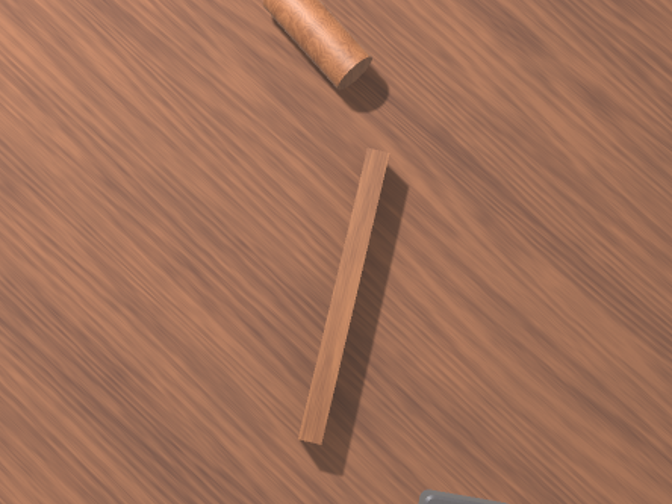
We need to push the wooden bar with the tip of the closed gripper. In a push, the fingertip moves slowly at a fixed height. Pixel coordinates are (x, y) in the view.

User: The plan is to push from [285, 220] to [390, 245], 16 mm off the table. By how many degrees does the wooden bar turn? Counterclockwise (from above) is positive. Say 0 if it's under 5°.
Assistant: -29
